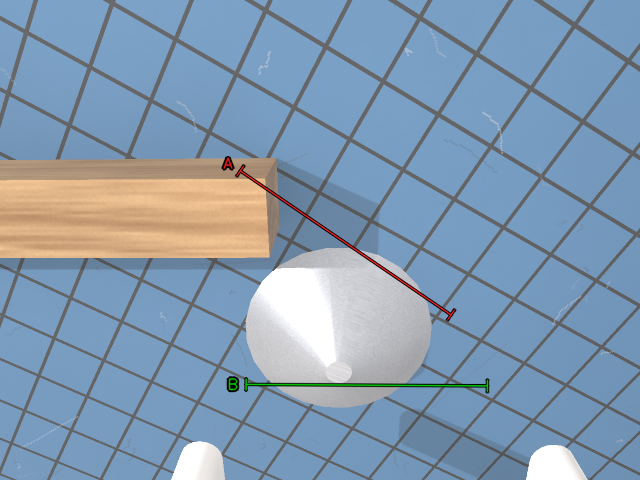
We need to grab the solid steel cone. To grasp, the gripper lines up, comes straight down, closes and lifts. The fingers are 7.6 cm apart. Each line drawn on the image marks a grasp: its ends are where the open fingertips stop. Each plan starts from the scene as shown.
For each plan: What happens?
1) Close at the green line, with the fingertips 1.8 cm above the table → It slips out of the fingers as they lift.
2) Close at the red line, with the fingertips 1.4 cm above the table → A finger hits the bar on the way in.
